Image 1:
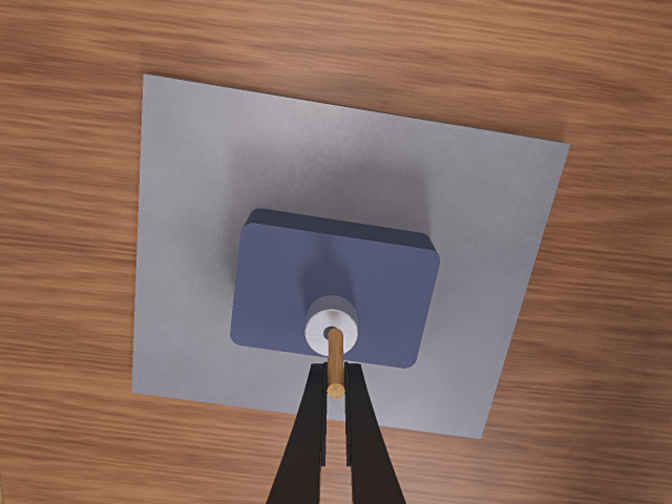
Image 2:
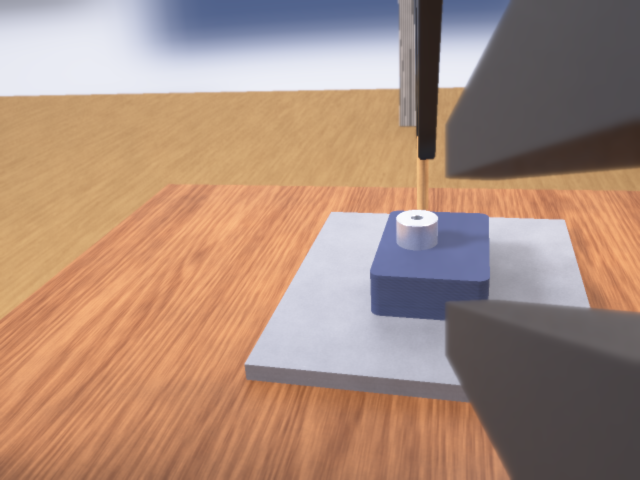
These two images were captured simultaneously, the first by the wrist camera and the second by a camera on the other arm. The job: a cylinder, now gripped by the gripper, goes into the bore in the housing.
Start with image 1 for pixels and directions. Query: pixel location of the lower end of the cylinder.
(335, 334)
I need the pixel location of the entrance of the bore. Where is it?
(331, 333)
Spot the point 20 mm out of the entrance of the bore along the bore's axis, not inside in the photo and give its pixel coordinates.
(330, 363)
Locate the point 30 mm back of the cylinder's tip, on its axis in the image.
(336, 384)
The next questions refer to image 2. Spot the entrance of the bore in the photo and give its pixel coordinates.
(417, 217)
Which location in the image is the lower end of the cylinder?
(422, 208)
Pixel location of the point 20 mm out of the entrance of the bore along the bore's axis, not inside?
(417, 176)
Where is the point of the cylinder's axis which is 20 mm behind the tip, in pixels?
(422, 166)
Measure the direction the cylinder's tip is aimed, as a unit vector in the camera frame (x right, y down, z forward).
[0.07, 0.91, 0.42]
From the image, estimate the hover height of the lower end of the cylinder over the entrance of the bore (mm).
5.2 mm
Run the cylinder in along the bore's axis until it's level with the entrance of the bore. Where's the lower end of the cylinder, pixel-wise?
(422, 218)
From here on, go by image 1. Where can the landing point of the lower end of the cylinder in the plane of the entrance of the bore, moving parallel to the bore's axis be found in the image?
(335, 327)
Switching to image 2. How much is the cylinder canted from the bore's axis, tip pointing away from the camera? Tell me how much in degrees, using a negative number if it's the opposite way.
0.2
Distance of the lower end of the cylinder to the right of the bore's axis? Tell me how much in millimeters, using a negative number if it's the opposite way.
2.5
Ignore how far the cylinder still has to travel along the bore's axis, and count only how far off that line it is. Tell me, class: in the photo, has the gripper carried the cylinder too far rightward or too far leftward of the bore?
It has carried it too far rightward.
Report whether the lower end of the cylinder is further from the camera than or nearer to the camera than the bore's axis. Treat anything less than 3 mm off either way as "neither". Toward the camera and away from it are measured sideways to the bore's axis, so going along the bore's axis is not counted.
neither
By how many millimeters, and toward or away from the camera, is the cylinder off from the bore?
1.4 mm toward the camera.
